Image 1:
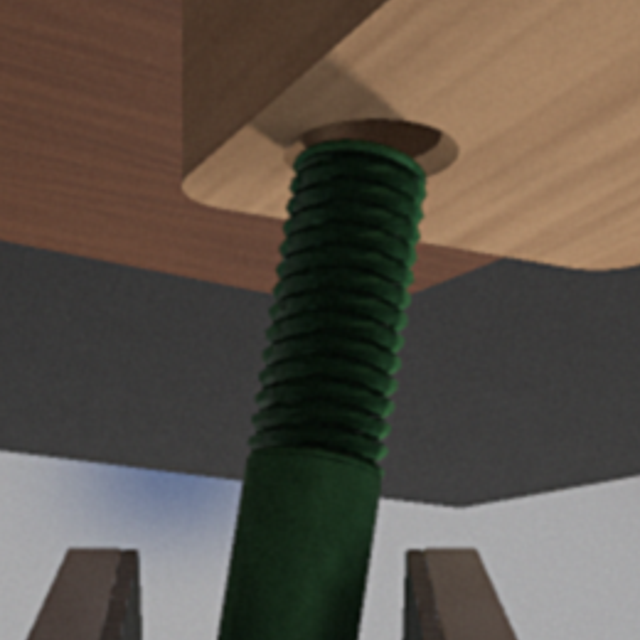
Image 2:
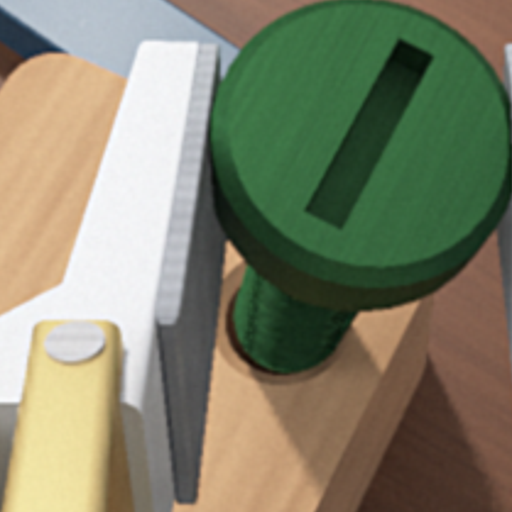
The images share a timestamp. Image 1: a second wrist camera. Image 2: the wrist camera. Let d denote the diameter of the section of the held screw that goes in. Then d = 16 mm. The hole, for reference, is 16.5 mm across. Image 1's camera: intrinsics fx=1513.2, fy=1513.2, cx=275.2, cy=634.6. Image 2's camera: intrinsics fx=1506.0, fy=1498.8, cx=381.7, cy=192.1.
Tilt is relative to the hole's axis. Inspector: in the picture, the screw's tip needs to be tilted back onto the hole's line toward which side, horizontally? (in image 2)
Right
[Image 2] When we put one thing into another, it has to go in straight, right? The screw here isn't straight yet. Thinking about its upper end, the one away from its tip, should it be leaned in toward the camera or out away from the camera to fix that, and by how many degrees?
Out away from the camera, 5 degrees.
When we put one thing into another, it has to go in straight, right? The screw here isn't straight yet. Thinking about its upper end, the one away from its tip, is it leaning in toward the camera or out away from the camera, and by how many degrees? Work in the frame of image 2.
In toward the camera, 5 degrees.
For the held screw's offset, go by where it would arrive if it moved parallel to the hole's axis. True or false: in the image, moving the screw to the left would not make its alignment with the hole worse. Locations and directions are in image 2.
True
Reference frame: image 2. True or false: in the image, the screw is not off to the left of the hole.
True
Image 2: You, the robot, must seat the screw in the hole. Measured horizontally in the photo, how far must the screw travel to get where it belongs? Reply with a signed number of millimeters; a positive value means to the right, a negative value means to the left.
-1 mm
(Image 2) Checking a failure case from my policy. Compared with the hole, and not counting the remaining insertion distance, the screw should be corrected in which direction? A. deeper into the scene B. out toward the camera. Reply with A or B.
A
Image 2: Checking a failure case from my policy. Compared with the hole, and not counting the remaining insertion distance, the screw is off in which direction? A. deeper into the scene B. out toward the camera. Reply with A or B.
B
